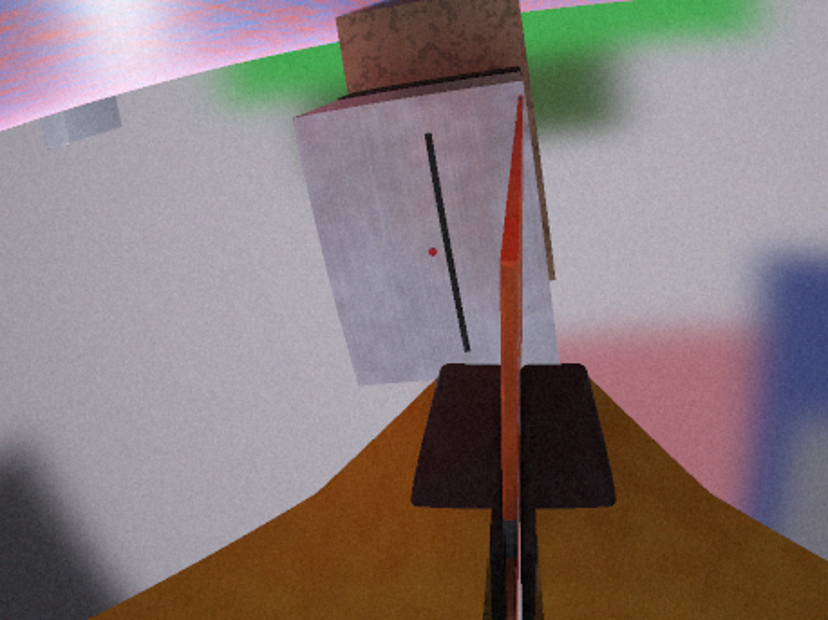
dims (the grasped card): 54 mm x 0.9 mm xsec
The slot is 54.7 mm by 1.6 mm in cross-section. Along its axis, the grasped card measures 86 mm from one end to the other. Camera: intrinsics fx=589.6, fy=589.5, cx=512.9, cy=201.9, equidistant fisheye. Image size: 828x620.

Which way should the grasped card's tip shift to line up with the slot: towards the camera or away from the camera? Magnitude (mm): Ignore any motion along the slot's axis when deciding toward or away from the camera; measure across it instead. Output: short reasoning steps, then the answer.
Tip at (520, 229), slot at (448, 249)
Gap along the axis ≈ 14.1 mm
Pushed straight in, it lands at (519, 209)
Its miss has a component of 48.6 px towards the camera
Scale that way ≈ 4.17 px/mm
Offset = 48.6 / 4.17 = 11.7 mm
Answer: 11.7 mm away
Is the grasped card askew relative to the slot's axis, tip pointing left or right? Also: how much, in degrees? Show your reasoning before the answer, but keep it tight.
Tip at (520, 229)
50 mm back along its center line: (517, 357)
If it were straight, that would be at (529, 356)
The difference has a component of 12.2 px left
At about 8.09 px/mm, that's 12.2 / 8.09 = 1.5 mm
Its tail end leans asin(1.5 / 50) = 2° that way, so its tip points right
Answer: 2 deg right
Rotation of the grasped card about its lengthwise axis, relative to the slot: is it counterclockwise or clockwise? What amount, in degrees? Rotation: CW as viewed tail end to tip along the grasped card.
8 deg clockwise
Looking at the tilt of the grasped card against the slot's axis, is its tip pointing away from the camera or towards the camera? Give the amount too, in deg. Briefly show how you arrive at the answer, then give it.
If it were straight, the grasped card would be seen about 18° from end-on
It's seen about 18° from end-on
Its tail end leans 18 - 18 = 0°
Answer: 0 deg
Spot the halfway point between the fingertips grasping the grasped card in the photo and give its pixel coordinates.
(513, 419)
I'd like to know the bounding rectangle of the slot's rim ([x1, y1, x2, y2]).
[424, 135, 470, 349]
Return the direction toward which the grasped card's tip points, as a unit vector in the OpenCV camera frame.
[0.02, -0.27, 0.96]
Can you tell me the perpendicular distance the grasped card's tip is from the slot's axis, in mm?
19.0
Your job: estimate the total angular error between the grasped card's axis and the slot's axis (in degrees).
2
